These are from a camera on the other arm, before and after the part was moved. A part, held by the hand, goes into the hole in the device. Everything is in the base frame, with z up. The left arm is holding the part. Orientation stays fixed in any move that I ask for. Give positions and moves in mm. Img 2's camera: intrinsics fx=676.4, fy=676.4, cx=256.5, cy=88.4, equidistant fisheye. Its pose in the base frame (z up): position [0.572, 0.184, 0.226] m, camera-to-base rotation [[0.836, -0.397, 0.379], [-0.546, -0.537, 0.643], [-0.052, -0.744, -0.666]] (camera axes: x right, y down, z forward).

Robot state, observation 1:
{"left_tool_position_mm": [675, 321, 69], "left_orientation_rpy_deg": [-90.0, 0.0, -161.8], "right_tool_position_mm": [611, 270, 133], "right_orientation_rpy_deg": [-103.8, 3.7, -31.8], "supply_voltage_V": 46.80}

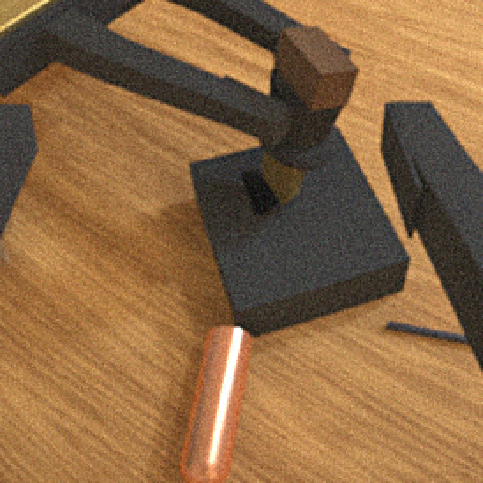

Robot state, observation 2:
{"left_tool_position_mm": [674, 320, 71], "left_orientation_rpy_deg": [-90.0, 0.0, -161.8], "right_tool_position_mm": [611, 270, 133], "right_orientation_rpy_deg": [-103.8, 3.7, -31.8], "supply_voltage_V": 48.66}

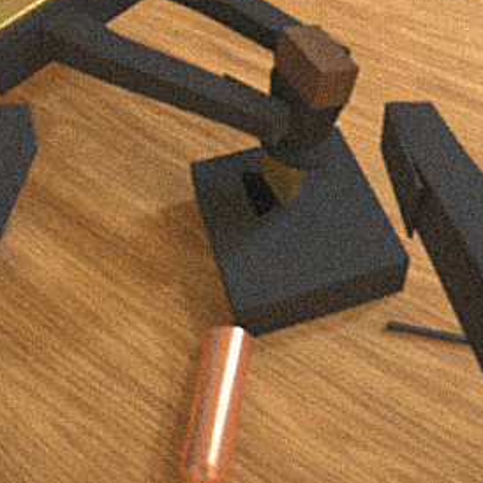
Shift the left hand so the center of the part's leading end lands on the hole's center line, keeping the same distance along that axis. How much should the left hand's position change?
[-5, 6, 0]
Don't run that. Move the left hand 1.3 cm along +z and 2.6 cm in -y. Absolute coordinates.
[674, 294, 84]
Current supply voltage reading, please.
48.66 V
